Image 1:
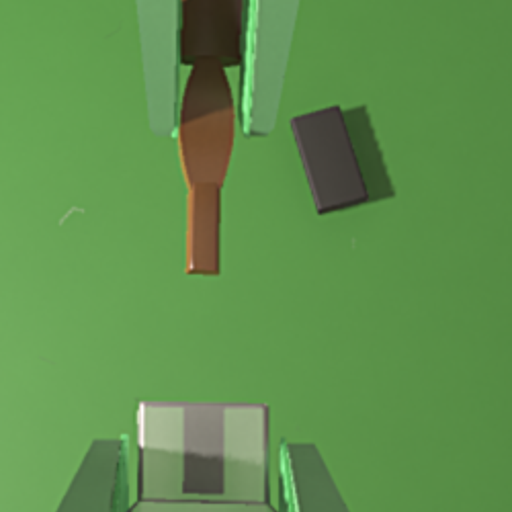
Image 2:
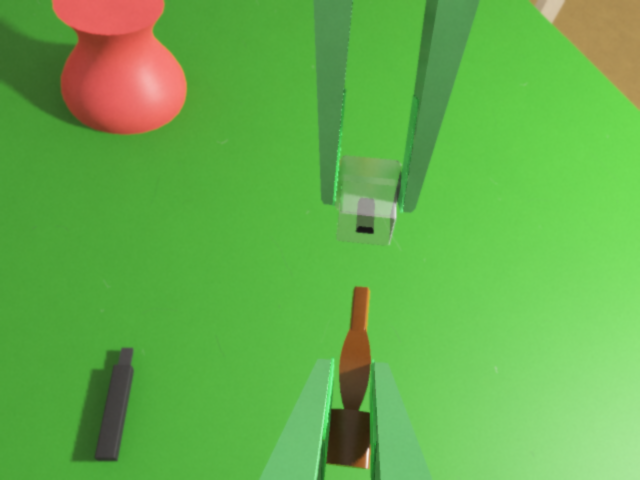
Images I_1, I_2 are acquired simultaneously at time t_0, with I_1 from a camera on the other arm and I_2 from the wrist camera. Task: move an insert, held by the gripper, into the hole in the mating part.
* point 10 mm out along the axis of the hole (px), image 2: [363, 256]
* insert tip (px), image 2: [361, 288]
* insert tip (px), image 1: [203, 272]
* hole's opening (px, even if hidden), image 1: [203, 405]
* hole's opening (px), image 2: [365, 230]
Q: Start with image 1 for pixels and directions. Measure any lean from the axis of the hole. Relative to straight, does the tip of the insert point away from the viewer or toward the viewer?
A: toward
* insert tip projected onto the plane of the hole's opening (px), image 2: [364, 236]
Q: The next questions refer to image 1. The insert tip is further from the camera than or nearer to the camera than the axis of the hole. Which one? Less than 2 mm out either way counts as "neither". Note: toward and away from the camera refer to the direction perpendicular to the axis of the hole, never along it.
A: further
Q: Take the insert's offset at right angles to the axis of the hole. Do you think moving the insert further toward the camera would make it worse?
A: No
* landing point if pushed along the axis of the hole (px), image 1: [202, 406]
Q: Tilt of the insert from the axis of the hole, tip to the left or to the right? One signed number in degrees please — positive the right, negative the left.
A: -1
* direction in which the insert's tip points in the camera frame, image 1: [-0.04, 0.92, -0.38]
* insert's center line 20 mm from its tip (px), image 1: [205, 147]
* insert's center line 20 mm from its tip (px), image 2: [355, 355]
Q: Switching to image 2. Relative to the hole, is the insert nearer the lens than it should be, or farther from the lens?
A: Farther
